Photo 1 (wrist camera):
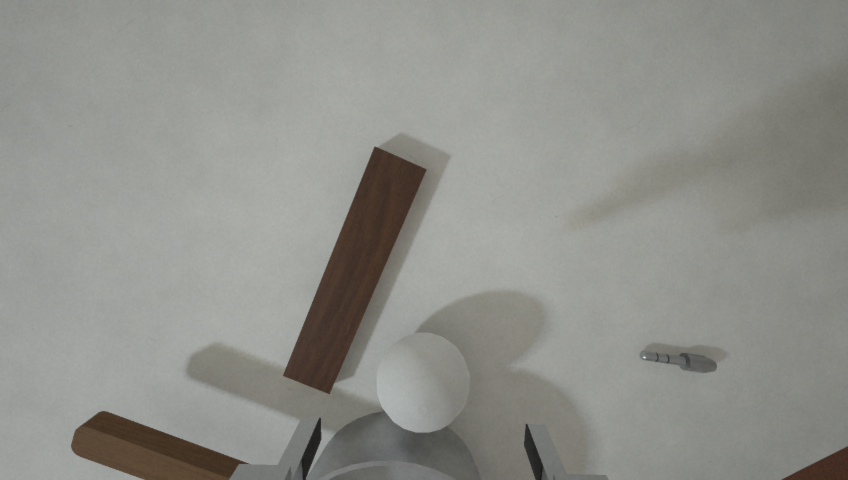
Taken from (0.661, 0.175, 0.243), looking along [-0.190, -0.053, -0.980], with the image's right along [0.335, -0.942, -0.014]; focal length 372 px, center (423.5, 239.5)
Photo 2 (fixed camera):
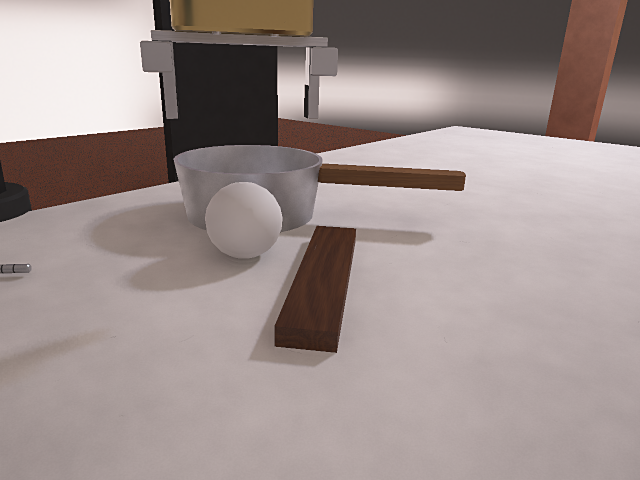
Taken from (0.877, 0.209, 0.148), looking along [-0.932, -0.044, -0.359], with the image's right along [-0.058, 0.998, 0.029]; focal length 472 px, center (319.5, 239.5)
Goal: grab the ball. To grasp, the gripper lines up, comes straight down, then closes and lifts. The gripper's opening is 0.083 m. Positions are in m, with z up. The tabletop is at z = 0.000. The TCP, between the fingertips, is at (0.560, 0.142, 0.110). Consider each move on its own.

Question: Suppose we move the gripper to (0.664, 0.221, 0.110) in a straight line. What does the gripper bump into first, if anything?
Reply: Nothing

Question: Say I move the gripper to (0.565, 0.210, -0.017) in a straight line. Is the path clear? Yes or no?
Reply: No

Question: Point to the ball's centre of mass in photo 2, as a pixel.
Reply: (244, 220)

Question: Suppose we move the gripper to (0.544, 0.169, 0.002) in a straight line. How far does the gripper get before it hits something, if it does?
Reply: About 0.077 m

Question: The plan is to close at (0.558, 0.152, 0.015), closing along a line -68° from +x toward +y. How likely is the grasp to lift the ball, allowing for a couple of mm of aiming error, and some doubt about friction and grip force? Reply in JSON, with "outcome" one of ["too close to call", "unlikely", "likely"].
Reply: {"outcome": "unlikely"}

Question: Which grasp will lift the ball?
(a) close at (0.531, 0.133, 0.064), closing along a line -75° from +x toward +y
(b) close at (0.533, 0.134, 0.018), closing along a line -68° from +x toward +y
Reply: (b)

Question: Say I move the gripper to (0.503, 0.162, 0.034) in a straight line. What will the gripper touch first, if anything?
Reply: The ball
